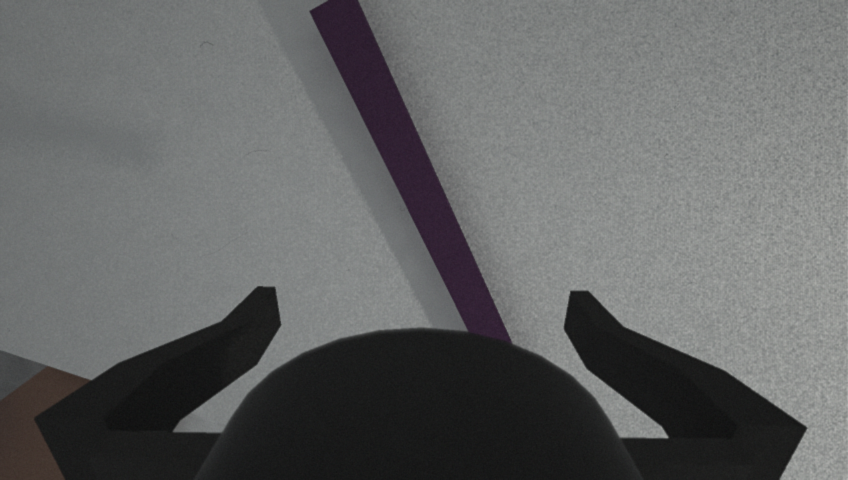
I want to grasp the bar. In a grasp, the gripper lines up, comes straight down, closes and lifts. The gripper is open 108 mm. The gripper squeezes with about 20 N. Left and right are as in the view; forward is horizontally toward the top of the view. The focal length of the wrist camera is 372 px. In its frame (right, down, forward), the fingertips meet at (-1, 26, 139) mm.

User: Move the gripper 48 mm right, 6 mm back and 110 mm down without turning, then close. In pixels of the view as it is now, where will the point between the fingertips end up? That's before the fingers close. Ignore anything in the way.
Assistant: (497, 224)

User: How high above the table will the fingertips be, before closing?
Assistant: 5 mm

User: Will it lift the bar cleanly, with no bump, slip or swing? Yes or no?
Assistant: No

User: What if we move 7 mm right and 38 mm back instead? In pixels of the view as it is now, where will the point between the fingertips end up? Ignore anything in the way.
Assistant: (439, 387)

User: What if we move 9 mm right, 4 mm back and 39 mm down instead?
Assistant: (442, 271)

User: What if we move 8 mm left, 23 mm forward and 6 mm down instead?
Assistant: (401, 243)

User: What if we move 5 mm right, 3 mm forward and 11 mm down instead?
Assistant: (434, 288)
